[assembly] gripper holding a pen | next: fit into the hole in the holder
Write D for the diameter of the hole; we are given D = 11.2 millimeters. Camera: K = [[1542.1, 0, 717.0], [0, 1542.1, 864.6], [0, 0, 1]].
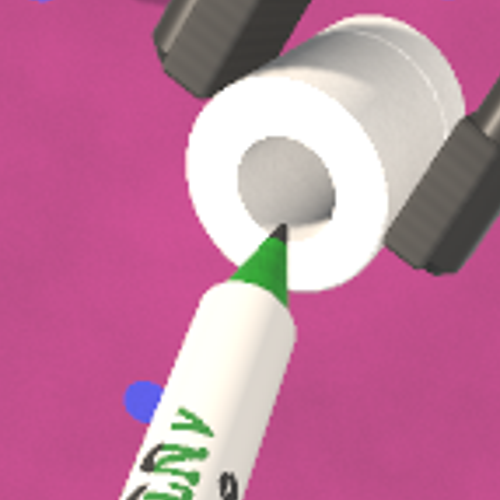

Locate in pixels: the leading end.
(283,227)
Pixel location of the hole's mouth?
(286,189)
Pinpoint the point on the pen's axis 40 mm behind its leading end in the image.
(194,468)
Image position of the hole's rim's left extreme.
(237,188)
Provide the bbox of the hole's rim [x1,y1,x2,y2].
[236, 135, 335, 241]
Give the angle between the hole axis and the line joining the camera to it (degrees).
23°
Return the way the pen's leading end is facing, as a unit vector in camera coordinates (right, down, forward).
[0.03, -0.80, 0.60]
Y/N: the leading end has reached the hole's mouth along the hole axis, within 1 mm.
no
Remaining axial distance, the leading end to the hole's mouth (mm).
11 mm
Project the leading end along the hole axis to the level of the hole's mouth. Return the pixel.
(312,201)
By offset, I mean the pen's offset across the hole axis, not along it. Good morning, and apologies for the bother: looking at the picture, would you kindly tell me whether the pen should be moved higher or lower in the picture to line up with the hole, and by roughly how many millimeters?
Higher, by 1 mm
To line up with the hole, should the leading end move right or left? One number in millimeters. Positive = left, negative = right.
3
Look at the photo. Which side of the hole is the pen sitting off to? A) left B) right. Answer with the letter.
B
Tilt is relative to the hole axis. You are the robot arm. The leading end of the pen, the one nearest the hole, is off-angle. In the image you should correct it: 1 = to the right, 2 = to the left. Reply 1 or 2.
1
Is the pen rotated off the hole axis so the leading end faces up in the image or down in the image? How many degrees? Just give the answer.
up, 16°
